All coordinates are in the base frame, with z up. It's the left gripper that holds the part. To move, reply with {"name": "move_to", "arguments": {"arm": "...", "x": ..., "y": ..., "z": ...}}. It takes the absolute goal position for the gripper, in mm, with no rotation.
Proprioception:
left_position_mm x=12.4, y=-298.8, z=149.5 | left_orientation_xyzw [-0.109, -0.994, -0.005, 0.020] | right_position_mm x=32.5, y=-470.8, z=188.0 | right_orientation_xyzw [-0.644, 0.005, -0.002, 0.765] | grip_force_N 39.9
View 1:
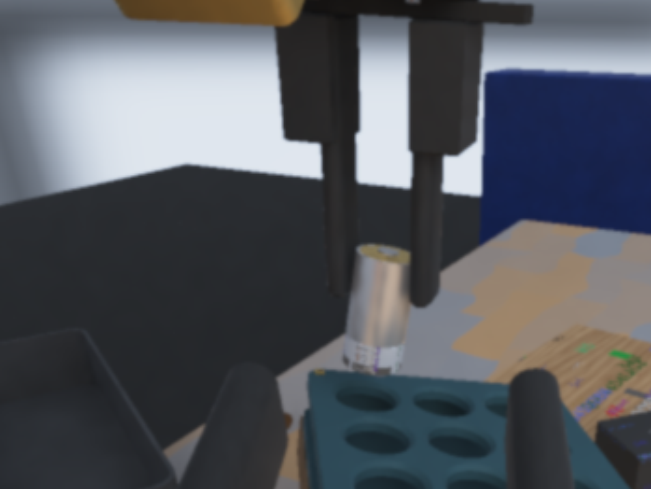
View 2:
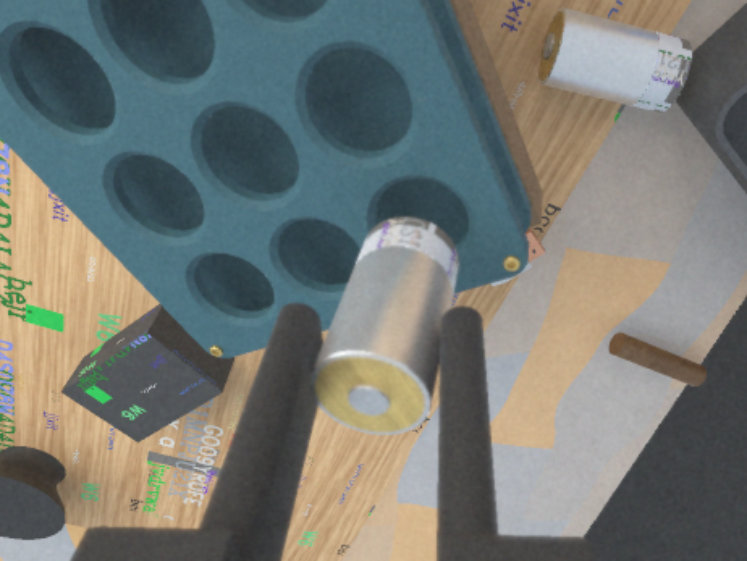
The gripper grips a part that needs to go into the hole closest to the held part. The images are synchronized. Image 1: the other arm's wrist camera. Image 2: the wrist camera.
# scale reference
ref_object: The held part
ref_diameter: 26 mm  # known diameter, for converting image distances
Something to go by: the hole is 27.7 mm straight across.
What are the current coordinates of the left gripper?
x=12.4, y=-298.8, z=149.5

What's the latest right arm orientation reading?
[-0.644, 0.005, -0.002, 0.765]

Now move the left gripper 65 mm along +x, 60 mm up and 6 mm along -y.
{"name": "move_to", "arguments": {"arm": "left", "x": 77.4, "y": -304.8, "z": 209.5}}
